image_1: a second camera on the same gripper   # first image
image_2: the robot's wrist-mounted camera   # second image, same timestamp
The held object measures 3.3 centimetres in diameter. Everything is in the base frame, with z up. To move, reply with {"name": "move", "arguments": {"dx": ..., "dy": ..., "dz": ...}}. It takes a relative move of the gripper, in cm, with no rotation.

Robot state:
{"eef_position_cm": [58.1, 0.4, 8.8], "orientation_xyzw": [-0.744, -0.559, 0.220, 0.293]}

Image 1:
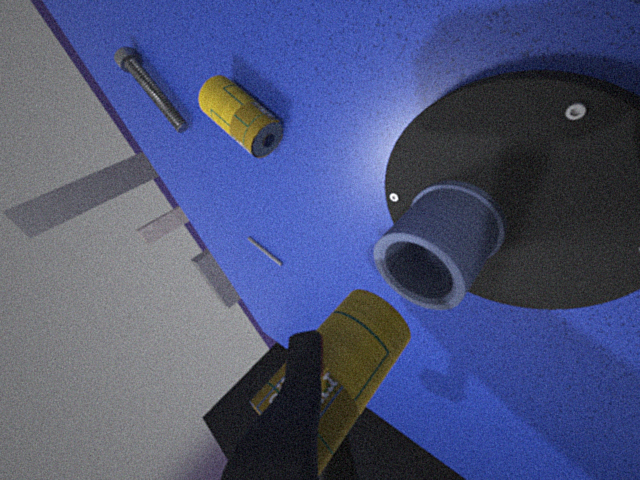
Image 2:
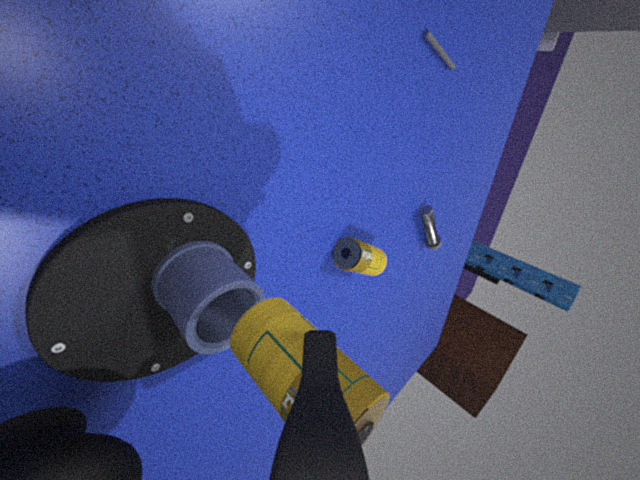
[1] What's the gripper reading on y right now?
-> 0.4
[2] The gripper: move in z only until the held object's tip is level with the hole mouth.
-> {"name": "move", "arguments": {"dx": 0.0, "dy": 0.0, "dz": -2.3}}
